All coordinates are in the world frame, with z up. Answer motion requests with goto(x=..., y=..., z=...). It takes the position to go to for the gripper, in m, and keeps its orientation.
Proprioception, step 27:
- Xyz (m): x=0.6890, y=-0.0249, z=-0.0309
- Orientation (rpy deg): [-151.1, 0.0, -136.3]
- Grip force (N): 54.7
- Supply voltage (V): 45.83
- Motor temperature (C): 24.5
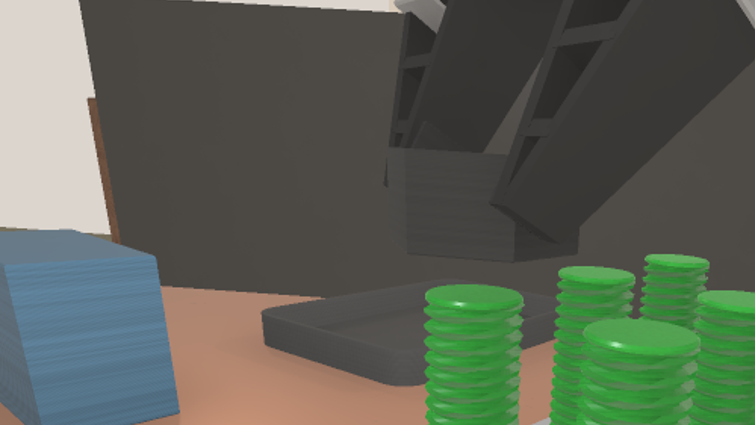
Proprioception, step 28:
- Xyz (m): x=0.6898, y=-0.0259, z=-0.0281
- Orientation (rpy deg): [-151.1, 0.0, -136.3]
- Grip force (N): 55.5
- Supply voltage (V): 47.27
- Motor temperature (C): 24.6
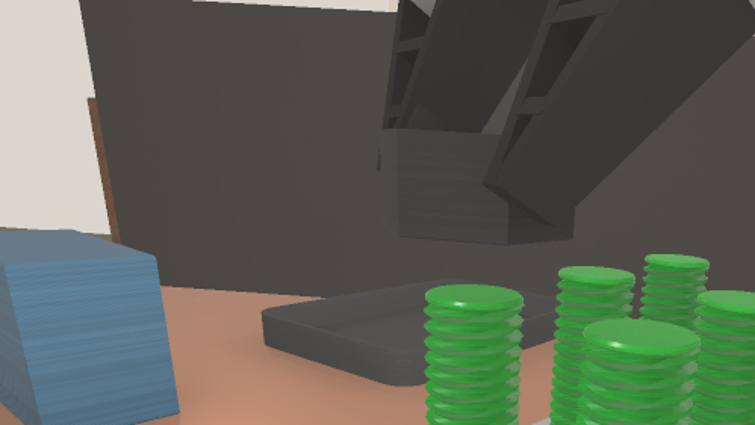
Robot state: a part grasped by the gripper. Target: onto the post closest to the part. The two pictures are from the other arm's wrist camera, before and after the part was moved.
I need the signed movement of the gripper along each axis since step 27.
x=0.0008, y=-0.0010, z=0.0028
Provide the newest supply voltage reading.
47.27 V
